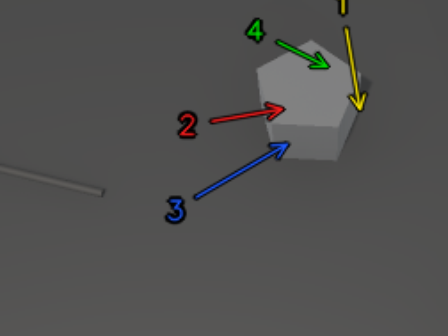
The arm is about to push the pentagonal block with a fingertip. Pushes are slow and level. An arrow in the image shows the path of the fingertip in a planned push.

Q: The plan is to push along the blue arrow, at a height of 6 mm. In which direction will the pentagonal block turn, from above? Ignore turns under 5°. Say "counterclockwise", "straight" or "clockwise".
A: counterclockwise
